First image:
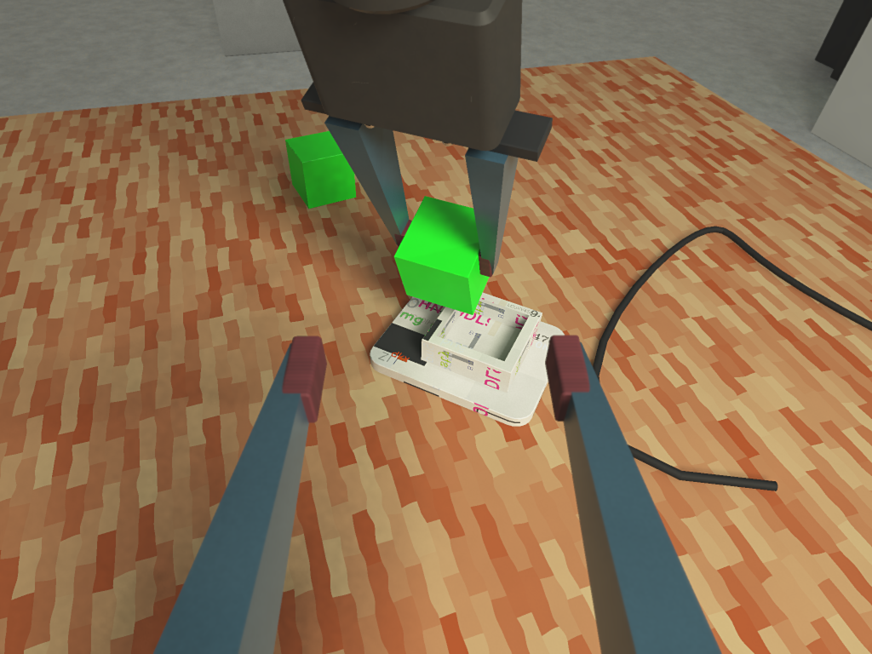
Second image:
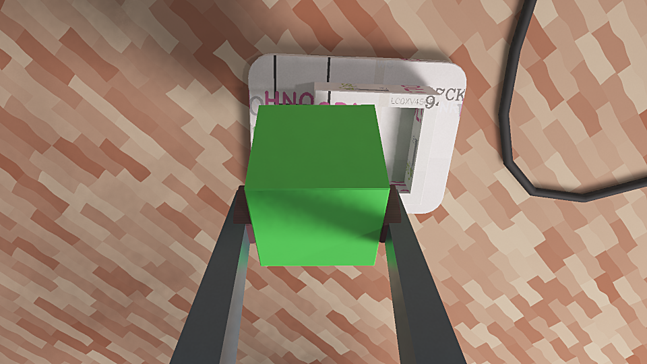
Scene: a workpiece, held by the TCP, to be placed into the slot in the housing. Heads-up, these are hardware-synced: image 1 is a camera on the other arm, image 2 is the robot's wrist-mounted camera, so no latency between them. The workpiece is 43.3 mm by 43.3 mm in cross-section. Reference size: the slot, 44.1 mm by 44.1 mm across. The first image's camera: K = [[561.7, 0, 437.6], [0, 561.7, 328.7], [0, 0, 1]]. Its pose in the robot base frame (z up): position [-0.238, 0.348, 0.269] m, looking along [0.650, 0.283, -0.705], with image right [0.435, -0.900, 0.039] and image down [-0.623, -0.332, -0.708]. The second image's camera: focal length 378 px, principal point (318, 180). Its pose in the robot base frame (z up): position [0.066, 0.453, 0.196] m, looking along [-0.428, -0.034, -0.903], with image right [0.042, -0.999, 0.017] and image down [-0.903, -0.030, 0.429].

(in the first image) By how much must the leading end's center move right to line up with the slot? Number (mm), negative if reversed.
+22

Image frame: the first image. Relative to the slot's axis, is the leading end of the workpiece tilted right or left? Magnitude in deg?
7° right

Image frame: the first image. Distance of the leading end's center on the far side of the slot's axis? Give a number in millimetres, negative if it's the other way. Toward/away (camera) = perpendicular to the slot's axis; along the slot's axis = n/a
+18

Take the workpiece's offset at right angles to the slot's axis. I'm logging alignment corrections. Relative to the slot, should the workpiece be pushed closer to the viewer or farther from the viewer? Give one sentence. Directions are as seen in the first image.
It should be pushed closer to the viewer.

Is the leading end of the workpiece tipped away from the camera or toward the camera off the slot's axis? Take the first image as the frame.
away

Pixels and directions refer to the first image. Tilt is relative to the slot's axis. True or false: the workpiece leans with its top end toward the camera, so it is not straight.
True

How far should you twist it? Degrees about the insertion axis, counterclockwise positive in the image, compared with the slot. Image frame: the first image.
-3
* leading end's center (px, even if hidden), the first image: (452, 275)
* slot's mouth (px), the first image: (484, 325)
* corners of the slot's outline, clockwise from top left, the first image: (465, 293), (529, 315), (504, 361), (436, 335)
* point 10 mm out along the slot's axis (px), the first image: (485, 313)
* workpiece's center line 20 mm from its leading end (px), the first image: (449, 258)
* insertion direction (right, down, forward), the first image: [-0.04, 0.71, 0.71]
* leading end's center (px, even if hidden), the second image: (316, 147)
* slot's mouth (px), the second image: (371, 151)
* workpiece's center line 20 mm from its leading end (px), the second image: (317, 182)
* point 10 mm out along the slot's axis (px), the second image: (374, 159)
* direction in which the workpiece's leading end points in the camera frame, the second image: [-0.01, -0.72, 0.69]
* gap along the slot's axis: 22 mm
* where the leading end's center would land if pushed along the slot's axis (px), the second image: (316, 131)
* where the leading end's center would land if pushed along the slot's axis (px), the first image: (450, 302)

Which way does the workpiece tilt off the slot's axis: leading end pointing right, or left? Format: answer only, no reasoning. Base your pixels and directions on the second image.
right

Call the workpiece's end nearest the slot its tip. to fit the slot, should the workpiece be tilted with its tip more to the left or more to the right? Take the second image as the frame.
left
